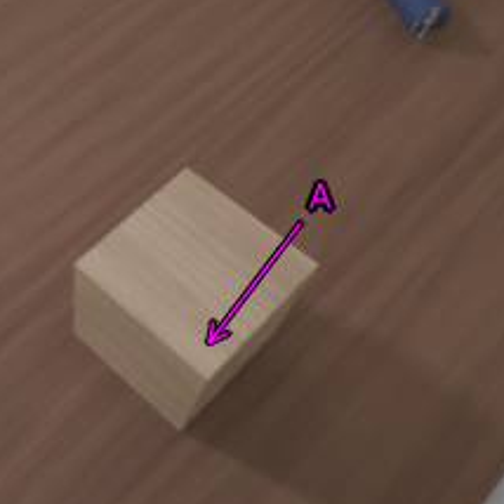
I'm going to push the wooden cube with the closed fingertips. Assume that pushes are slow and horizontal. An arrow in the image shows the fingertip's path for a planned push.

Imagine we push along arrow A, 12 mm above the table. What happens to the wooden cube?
It slides, and turns clockwise by about 25° (seen from above).
